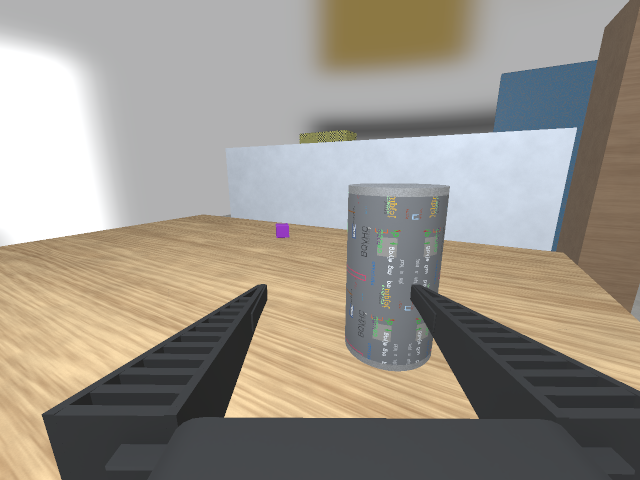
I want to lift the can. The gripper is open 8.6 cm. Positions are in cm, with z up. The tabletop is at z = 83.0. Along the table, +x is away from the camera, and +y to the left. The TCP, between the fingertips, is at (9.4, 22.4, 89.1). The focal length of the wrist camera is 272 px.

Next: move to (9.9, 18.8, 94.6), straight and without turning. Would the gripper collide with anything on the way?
No.

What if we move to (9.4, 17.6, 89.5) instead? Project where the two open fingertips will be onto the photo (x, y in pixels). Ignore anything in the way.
(347, 285) and (491, 285)

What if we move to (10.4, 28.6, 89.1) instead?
(171, 285) and (307, 285)

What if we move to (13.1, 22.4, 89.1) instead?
(276, 270) and (394, 270)

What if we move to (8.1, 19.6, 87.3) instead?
(313, 331) and (465, 331)

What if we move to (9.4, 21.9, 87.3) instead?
(276, 318) and (415, 318)

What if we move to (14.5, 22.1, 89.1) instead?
(282, 263) and (392, 264)

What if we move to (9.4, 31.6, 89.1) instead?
(114, 291) and (256, 292)

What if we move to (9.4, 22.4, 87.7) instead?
(268, 312) and (408, 313)
